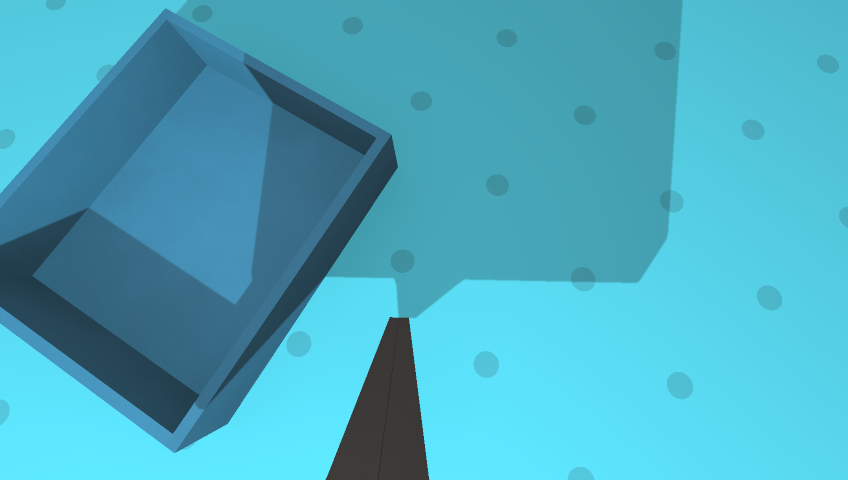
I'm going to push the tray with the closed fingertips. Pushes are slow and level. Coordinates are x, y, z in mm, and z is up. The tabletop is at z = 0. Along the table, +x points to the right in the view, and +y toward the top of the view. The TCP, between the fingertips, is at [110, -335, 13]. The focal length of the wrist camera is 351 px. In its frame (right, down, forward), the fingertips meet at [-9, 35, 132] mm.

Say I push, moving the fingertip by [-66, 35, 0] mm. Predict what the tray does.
It slides along with almost no turn.
